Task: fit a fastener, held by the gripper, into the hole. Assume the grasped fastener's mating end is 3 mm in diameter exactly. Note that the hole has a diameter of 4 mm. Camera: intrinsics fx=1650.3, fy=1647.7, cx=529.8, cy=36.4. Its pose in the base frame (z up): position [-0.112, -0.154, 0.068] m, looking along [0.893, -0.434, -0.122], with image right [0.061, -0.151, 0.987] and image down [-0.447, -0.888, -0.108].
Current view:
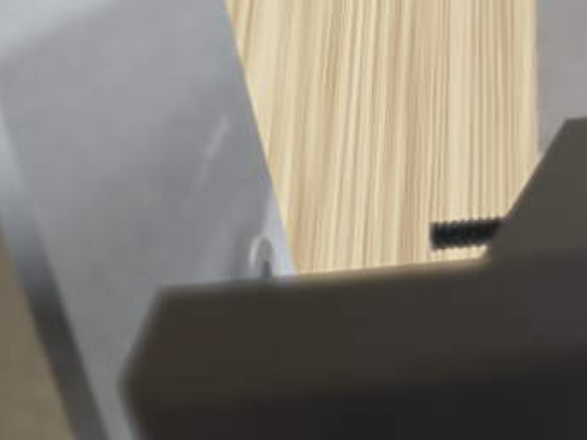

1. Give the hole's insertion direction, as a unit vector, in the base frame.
[0.00, 0.00, -1.00]
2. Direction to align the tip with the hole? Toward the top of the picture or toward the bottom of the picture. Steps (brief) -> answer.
Tip at (431, 236), hole at (267, 281)
Gap along the axis ≈ 16.4 mm
Pushed straight in, it lands at (264, 252)
Its miss has a component of 28.5 px toward the top of the picture
Scale that way ≈ 10.49 px/mm
Offset = 28.5 / 10.49 = 2.7 mm
Answer: down
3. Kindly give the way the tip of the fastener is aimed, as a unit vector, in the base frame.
[0.00, 0.00, -1.00]
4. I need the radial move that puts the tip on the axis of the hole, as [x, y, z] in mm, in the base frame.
[-1.1, -2.5, 0.0]
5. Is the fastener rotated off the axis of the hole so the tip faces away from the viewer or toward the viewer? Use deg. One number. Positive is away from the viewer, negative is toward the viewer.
0
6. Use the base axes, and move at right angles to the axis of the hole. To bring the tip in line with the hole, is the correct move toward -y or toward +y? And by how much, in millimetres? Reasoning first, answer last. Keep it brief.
Move toward the bottom of the picture ≈ 2.7 mm, along [-0.55, -0.84, 0.00]
Move away from the viewer ≈ 0.5 mm, along [0.84, -0.55, 0.00]
y: 2.7 × -0.84 + 0.5 × -0.55 = -2.5 mm
Answer: 2.5 mm -y
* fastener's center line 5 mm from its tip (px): (483, 231)
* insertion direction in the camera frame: [-0.99, 0.11, 0.12]
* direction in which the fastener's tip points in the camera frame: [-0.99, 0.11, 0.12]
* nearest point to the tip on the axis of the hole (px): (434, 265)
